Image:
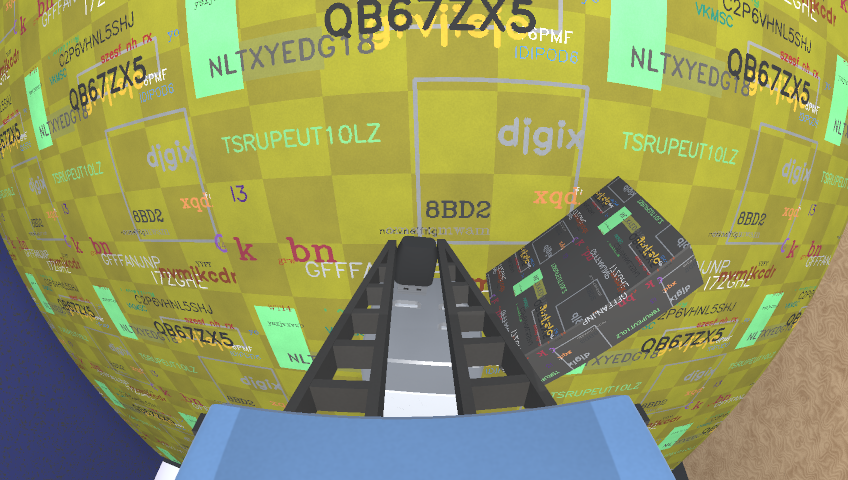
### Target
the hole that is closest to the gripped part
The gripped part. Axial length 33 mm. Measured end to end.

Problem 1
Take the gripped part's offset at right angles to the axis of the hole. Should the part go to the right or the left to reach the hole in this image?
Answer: The left
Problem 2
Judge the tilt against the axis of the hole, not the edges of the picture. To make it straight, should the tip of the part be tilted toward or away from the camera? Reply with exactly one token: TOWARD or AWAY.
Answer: TOWARD
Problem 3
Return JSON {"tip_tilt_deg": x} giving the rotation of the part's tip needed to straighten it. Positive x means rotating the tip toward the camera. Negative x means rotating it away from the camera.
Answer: {"tip_tilt_deg": 11}
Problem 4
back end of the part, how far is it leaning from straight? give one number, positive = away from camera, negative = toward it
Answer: -11°
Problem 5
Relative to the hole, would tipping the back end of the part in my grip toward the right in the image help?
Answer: No
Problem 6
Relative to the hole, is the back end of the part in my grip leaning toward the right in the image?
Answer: Yes
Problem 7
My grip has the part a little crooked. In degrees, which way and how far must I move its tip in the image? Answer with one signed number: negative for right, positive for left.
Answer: -4°
